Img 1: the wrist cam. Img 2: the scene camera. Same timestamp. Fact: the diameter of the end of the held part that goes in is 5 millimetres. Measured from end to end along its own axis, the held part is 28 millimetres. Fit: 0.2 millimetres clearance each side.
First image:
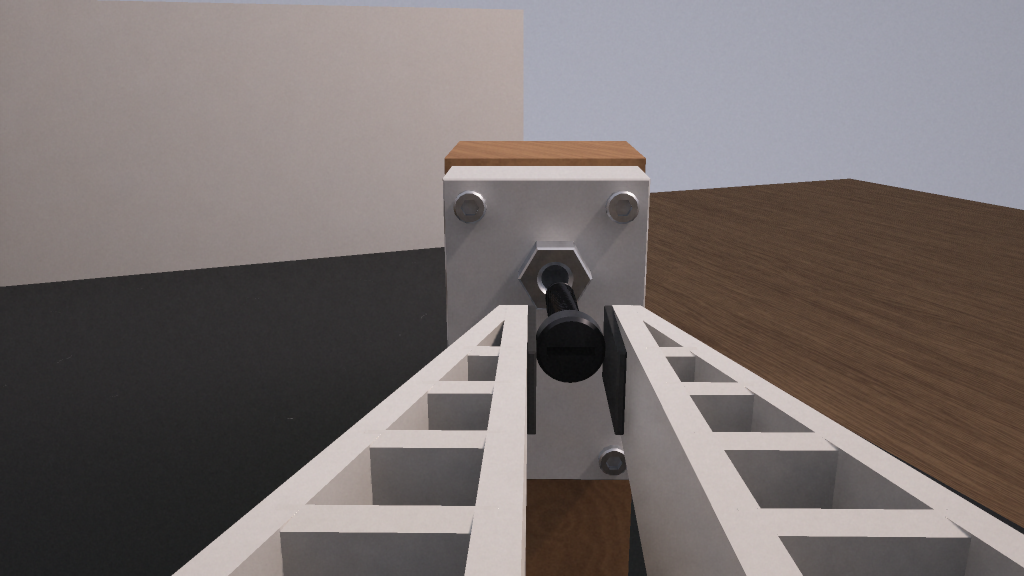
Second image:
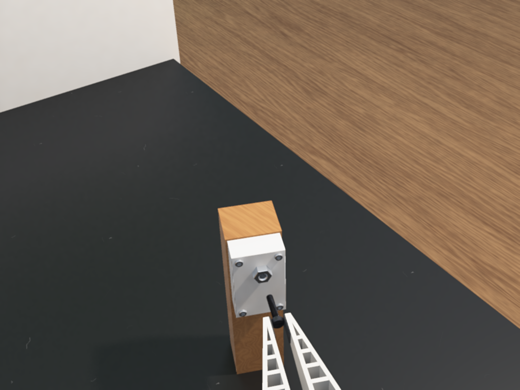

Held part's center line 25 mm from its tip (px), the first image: (569, 344)
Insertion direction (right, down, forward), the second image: [-0.20, -0.61, 0.77]
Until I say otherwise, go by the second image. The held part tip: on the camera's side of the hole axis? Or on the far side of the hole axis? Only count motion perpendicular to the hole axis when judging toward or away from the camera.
Camera's side
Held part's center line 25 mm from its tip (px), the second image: (277, 321)
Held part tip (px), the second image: (269, 296)
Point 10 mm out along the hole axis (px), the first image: (556, 293)
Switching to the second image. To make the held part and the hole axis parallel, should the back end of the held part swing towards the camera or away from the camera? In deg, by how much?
Away, 0.8 deg
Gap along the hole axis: 0.024 m
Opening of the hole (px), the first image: (555, 279)
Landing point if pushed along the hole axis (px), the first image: (555, 260)
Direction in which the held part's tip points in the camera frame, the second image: [-0.22, -0.59, 0.78]
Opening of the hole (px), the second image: (263, 277)
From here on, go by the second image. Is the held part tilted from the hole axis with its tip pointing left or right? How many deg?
Left, 1.4 deg
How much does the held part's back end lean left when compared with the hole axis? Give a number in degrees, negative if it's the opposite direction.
-1.4
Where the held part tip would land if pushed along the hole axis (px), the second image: (262, 273)
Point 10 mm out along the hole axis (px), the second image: (265, 286)
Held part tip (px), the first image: (559, 295)
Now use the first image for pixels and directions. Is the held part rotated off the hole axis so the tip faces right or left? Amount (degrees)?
Left, 1.2 deg
